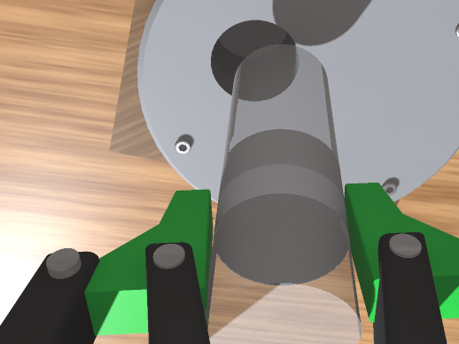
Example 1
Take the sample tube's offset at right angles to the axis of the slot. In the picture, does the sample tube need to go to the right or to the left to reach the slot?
It needs to go to the left.
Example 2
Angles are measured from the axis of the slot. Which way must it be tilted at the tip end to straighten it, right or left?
left
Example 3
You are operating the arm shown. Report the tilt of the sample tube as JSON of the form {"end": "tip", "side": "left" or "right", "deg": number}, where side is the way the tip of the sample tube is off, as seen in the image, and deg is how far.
{"end": "tip", "side": "right", "deg": 5}
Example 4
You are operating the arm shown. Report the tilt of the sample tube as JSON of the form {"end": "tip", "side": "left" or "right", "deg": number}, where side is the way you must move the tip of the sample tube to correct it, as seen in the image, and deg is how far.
{"end": "tip", "side": "left", "deg": 5}
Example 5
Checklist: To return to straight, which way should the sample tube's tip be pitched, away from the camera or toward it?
The tip should be pitched 6° away from the camera.
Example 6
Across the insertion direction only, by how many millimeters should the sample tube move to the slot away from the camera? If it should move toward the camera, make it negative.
-0.8 mm
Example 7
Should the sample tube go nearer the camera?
Yes
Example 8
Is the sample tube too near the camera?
No
